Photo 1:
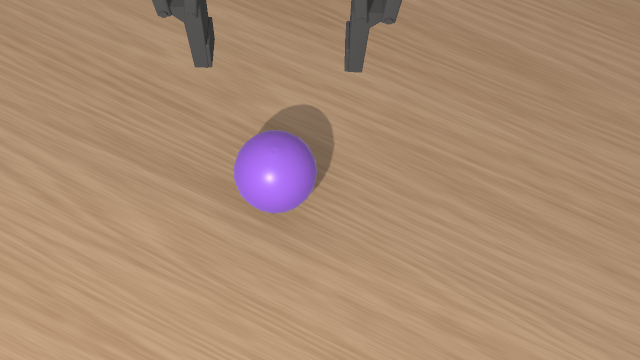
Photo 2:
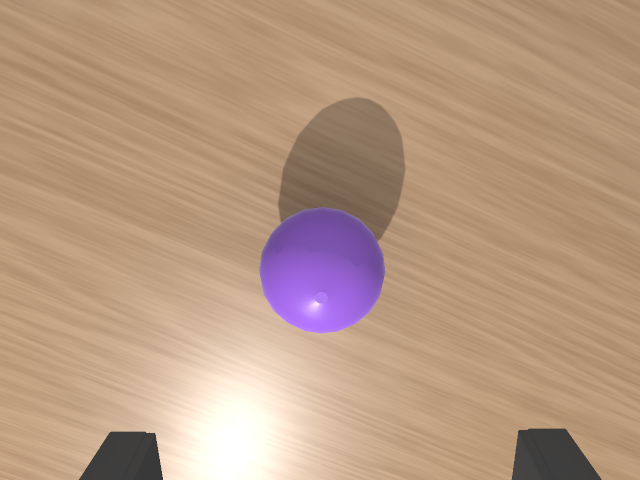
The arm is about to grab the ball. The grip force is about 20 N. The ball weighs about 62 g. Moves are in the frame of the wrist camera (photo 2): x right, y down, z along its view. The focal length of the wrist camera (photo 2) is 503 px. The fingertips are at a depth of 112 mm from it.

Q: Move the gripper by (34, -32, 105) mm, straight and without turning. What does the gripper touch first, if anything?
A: The ball

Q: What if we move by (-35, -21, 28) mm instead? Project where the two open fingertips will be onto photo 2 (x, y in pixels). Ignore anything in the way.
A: (68, 350) and (346, 347)

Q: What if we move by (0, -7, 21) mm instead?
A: (187, 407) and (481, 404)
